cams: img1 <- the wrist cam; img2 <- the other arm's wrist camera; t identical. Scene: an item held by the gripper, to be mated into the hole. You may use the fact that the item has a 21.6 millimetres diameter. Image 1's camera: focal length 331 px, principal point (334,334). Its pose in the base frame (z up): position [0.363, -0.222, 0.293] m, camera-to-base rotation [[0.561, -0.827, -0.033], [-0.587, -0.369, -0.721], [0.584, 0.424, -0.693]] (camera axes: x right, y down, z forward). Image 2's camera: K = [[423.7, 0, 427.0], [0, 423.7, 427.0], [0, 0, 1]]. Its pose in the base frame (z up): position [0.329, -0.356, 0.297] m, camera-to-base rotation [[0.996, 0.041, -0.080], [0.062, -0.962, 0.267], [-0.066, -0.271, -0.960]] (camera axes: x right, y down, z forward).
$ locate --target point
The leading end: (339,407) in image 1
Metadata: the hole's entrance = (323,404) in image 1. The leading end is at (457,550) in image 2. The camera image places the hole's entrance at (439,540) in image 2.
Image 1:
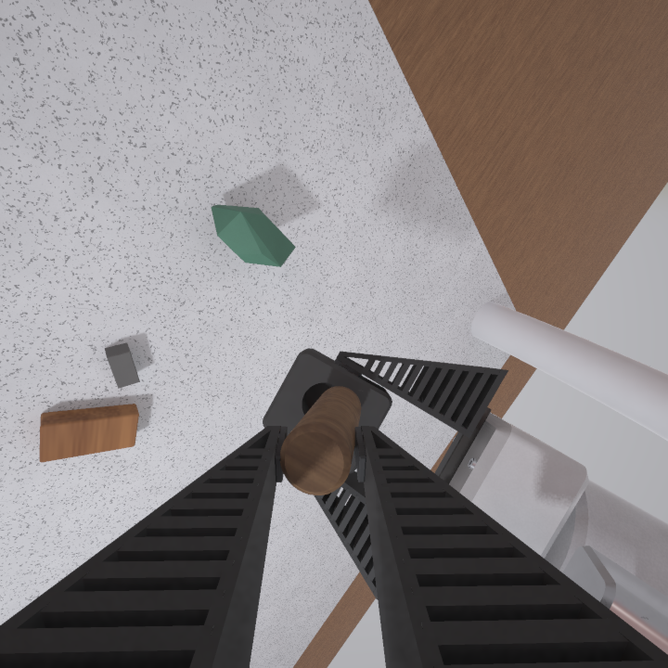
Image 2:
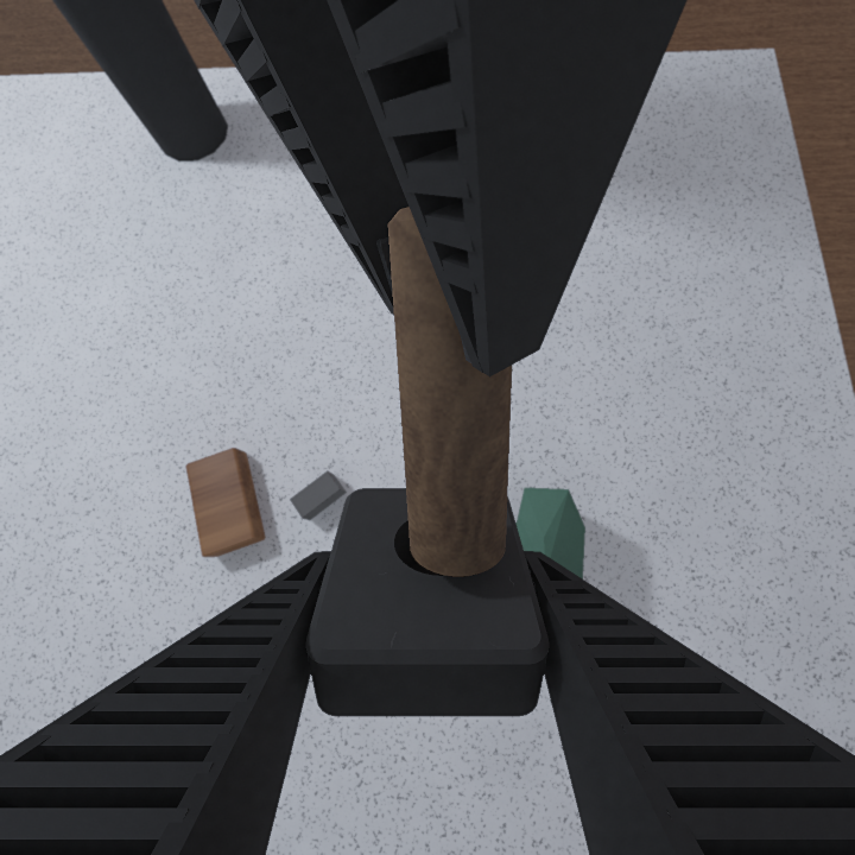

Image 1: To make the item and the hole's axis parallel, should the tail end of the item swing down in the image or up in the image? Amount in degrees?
0°
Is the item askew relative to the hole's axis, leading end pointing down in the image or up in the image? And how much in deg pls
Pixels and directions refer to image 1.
0°
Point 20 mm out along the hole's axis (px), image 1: (320,414)
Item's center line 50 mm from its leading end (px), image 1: (324,439)
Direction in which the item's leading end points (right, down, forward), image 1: [0.13, -0.01, 0.99]
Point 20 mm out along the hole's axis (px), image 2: (440,473)
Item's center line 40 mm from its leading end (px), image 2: (454,381)
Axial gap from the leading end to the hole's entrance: 3.9 mm
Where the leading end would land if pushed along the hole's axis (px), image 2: (456,562)
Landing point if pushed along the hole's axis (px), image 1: (339,405)
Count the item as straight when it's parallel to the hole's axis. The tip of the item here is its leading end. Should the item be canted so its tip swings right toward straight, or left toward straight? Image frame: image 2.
Left
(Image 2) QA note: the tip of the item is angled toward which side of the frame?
Right
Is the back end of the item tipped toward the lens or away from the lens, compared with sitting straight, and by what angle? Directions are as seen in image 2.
Away from the lens, 5°
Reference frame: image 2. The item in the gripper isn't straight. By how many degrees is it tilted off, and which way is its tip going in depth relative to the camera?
5°, tip toward the camera
